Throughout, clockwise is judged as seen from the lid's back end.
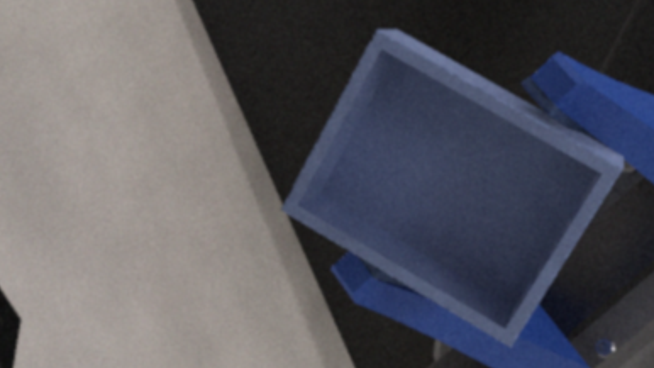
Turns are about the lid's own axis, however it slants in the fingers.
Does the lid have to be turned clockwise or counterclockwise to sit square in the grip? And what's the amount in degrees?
counterclockwise, 16 degrees
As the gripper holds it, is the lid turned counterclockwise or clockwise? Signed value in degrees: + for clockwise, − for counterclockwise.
16
